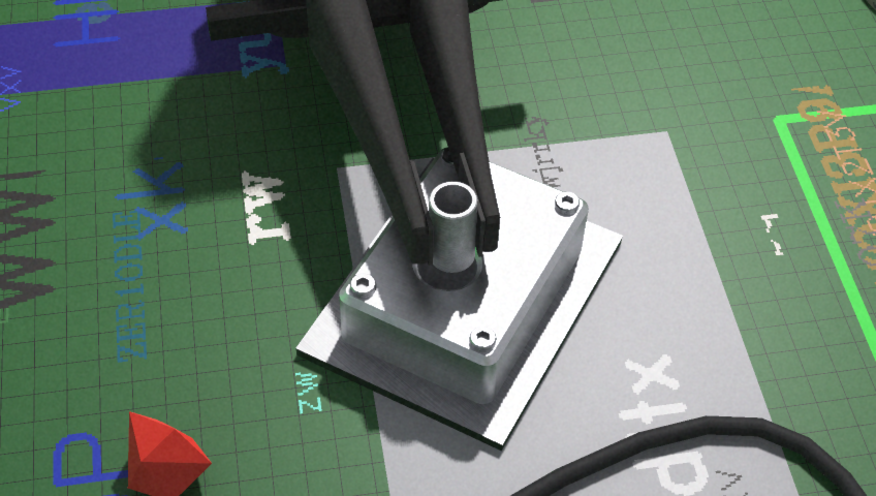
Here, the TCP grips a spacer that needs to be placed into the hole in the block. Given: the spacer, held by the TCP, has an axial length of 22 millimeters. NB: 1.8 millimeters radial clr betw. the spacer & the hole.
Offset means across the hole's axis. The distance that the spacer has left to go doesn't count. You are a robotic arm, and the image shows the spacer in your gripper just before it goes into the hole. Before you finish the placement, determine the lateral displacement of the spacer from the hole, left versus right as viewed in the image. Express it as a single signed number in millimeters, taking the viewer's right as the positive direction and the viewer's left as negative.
+1.1 mm
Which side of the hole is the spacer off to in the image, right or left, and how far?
Right, 1.1 mm
